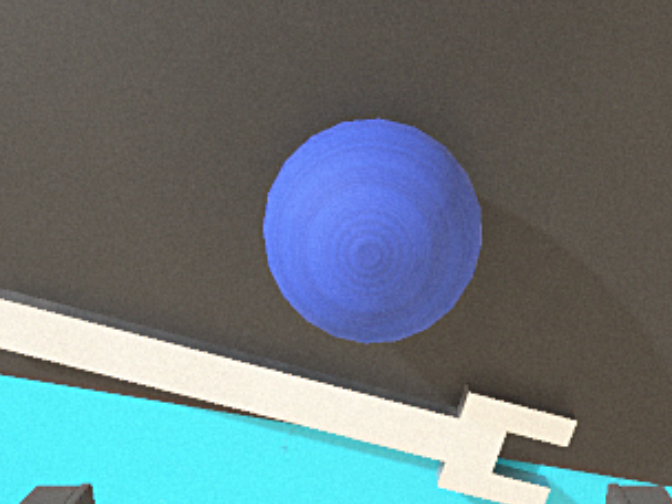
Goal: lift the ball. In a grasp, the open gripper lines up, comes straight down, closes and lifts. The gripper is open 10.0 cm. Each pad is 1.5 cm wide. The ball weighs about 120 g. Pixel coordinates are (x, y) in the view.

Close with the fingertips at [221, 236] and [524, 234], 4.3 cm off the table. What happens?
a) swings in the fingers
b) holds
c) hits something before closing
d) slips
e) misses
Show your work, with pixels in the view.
Way in: clear.
The fingers overlap it by 3.0 cm from their tips.
Width at the pads: 7.0 cm
Once gripped, the pads press on it about 10° from head-on.
Weight: about 120 g
Center of mass: [372, 234], 0.1 cm horizontally from the middle of where it's gripped
The pads can hold that.
Answer: b
